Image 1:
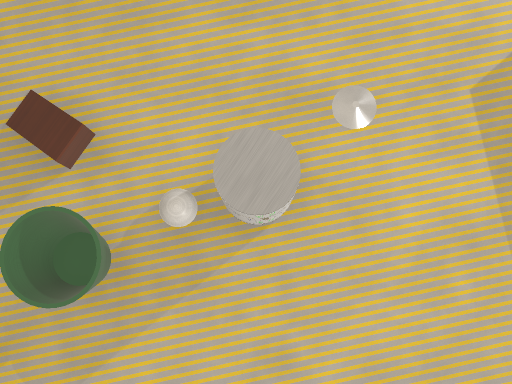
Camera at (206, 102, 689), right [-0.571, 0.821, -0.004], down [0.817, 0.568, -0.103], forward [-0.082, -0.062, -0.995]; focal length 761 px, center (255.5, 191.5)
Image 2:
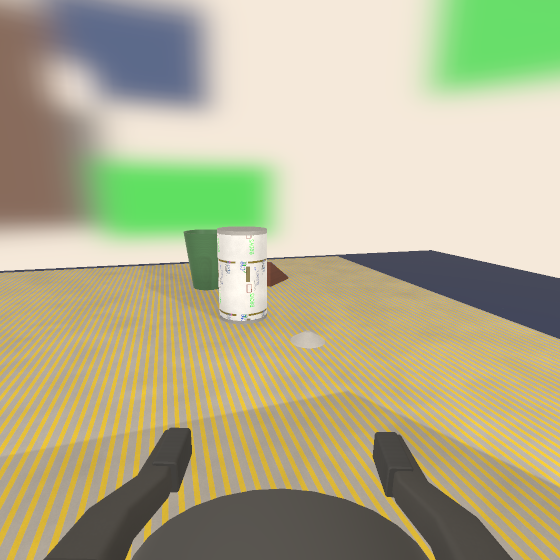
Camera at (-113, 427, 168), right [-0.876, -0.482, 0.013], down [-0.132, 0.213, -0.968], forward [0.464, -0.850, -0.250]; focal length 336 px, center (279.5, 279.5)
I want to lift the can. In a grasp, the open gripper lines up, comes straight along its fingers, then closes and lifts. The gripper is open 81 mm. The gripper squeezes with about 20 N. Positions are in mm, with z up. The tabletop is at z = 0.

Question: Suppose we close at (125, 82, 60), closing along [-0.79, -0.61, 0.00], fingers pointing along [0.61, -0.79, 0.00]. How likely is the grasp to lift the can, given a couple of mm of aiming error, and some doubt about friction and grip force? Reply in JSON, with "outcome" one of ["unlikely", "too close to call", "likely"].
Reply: {"outcome": "unlikely"}
